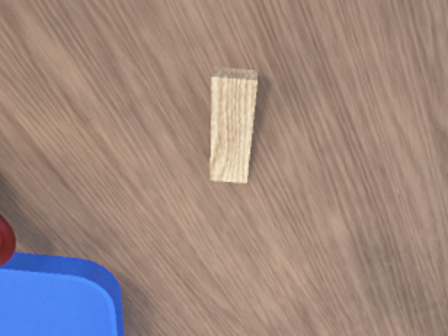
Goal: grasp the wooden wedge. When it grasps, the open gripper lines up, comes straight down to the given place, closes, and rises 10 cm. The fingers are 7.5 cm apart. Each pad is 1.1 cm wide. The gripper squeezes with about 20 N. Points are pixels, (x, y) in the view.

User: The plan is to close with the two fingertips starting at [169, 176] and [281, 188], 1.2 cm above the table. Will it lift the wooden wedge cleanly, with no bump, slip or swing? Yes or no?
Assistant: No
